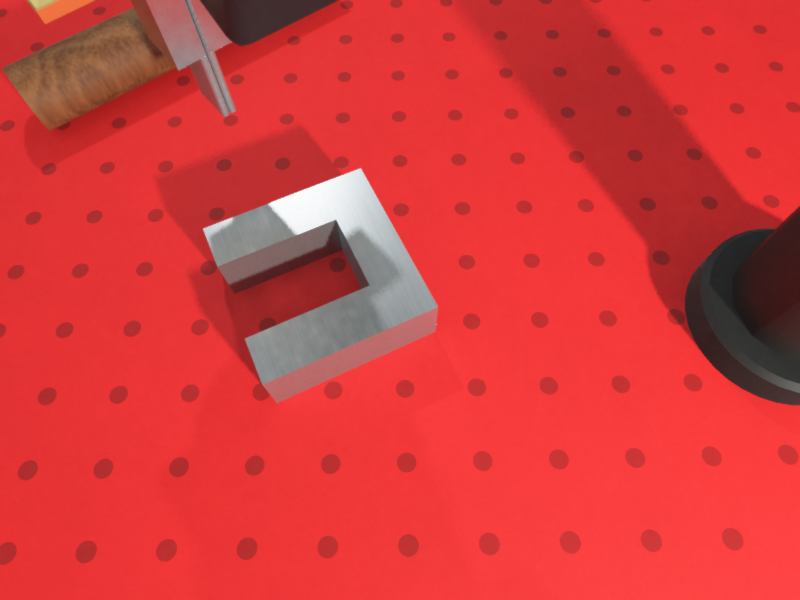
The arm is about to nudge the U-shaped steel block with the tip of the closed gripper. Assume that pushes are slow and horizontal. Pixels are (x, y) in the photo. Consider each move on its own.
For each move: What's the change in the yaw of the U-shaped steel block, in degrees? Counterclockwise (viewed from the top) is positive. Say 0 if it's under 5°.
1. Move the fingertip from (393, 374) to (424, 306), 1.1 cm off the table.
20
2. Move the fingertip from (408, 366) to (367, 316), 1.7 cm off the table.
0
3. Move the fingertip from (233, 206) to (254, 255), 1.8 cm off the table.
16
